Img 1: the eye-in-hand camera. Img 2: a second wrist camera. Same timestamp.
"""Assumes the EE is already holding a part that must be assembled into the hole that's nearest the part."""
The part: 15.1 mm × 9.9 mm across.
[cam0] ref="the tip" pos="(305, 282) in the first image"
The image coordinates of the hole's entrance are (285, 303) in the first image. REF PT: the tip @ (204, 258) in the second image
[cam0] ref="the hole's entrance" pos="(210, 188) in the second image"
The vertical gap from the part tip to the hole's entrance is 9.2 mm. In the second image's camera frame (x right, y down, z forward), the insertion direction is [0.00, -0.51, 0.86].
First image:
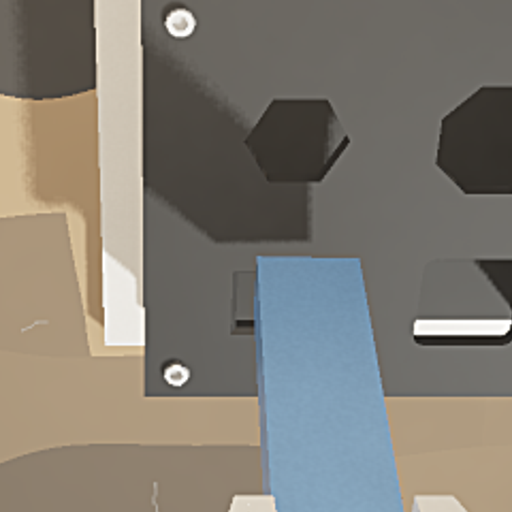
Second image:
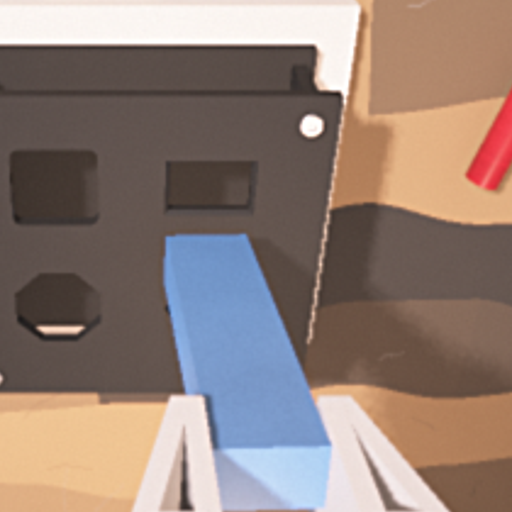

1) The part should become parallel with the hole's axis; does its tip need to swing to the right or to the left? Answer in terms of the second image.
Right

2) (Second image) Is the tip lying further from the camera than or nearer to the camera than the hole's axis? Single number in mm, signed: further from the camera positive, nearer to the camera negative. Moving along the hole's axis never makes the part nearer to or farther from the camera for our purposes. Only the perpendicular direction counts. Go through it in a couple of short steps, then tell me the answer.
The second image: tip at (204, 258), hole at (210, 188)
The first image: tip at (305, 282), hole at (285, 303)
Let g be the gap along the axis, d the offset away from the second image's camera, and s the offset to the right in the second image
s ≈ -3.4 mm
In the second image it looks 12.8 mm out along the axis: 0.52 g + 0.85 d + 0.02 s = 12.8
In the first image it looks -2.5 mm out along the axis: 0.57 g - 0.82 d = -2.5
Solving: g = 9.3 mm, d = 9.5 mm
=> 9.5

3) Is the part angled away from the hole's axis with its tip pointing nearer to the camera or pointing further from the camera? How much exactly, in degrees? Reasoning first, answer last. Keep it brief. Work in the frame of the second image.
Tip at (204, 258)
50 mm back along its center line: (255, 429)
If it were straight, that would be at (238, 465)
The difference has a component of 30.9 px nearer to the camera
At about 5.1 px/mm, that's 30.9 / 5.1 = 6.1 mm
Its back end leans asin(6.1 / 50) = 7° that way, so its tip points further from the camera
=> Further, 7°

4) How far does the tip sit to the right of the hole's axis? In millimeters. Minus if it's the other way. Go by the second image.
-3.4

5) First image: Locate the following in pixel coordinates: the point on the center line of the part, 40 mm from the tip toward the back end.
(328, 496)

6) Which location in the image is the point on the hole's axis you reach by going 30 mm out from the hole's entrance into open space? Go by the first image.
(307, 424)

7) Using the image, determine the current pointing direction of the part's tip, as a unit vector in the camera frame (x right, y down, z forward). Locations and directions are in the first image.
[0.04, -0.61, 0.79]

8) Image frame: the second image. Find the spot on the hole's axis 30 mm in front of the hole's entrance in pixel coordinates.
(229, 282)

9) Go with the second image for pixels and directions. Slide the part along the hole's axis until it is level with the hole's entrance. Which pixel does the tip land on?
(200, 231)

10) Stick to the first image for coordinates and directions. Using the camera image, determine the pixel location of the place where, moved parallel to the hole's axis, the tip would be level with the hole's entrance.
(298, 251)

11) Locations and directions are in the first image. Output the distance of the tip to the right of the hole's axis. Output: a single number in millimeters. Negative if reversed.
3.7

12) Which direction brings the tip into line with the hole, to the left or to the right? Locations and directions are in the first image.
Left
